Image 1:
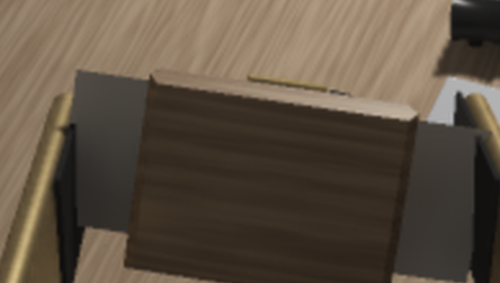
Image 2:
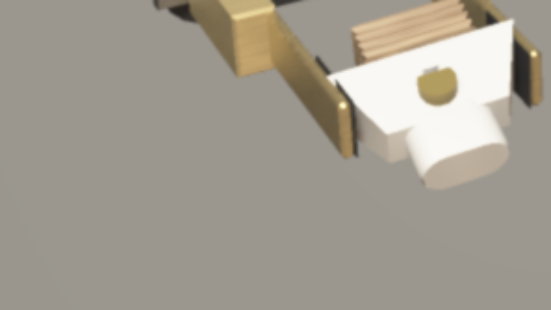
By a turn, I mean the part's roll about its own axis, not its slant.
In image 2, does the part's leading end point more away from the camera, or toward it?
Toward

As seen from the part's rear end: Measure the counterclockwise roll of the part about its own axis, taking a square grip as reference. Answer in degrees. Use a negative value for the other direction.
-8

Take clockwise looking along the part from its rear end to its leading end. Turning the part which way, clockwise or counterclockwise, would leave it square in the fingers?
Counterclockwise

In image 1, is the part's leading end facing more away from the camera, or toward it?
Away
